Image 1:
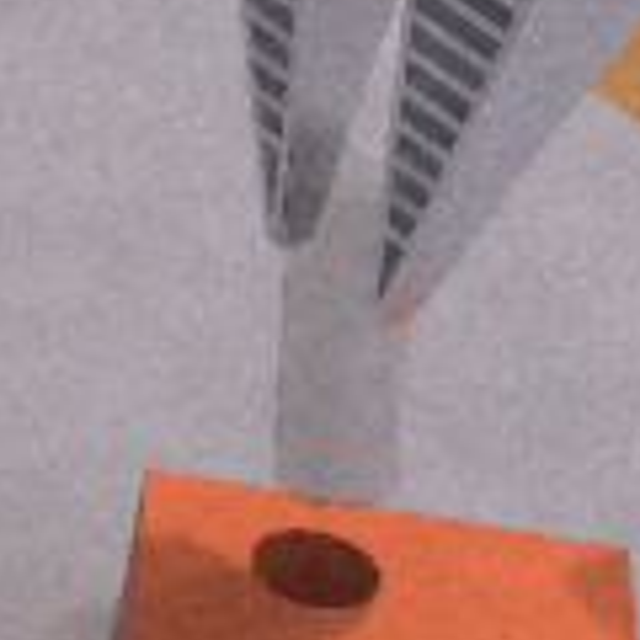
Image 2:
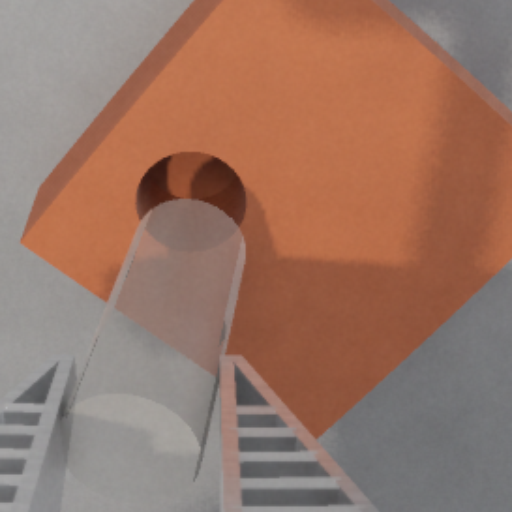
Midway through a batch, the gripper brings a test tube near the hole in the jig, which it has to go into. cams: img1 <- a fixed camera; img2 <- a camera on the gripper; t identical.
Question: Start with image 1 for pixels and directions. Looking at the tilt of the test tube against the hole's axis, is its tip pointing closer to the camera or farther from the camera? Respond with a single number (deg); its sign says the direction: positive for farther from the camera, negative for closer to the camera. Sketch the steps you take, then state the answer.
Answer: If it were straight, the test tube would be seen about 57° from end-on
It's seen about 61° from end-on
Its back end leans 61 - 57 = 4° farther from the camera, so its tip points closer to the camera
Final answer: -4
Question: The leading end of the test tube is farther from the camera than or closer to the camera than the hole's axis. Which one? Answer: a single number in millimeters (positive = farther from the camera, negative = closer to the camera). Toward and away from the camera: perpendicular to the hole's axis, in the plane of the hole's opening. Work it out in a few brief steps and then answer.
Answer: Image 1: tip at (336, 479), hole at (315, 568)
Image 2: tip at (190, 245), hole at (191, 202)
Let g be the gap along the axis, d the offset away from image 1's camera, and s the offset to the right in image 1
s ≈ 0.1 mm
In image 1 it looks 14.6 mm out along the axis: 0.82 g + 0.57 d = 14.6
In image 2 it looks 7.7 mm out along the axis: 0.43 g - 0.63 d - 0.65 s = 7.7
Solving: g = 17.9 mm, d = -0.1 mm
Final answer: -0.1
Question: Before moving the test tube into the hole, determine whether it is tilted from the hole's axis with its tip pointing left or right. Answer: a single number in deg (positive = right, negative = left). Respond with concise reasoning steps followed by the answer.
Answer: Tip at (336, 479)
50 mm back along its center line: (353, 198)
If it were straight, that would be at (395, 214)
The difference has a component of 44.5 px left
At about 6.54 px/mm, that's 44.5 / 6.54 = 6.8 mm
Its back end leans asin(6.8 / 50) = 8° that way, so its tip points right
Final answer: +8
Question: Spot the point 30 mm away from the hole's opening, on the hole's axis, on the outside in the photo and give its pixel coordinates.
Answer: (349, 415)
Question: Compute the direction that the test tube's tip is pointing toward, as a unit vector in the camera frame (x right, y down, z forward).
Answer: [0.00, 0.92, 0.39]
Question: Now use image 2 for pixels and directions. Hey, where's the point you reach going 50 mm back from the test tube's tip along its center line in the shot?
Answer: (135, 428)
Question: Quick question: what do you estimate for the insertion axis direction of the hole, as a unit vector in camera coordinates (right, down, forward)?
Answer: [0.01, -0.49, 0.87]
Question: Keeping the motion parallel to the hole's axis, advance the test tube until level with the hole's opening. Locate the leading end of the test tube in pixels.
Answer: (192, 203)
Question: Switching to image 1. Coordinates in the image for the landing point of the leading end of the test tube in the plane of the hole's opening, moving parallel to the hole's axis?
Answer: (316, 569)
